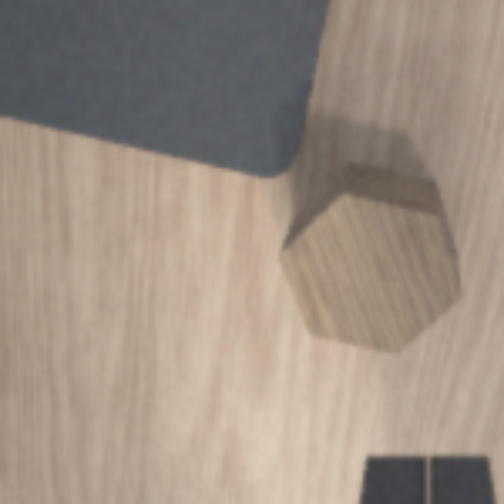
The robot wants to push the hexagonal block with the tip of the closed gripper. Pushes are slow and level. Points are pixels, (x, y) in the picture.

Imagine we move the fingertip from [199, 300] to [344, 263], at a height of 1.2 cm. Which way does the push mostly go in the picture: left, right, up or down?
right

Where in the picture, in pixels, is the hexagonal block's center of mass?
[373, 257]

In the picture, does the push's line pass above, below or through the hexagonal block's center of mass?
Through it

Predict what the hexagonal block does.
It slides along with almost no turn.
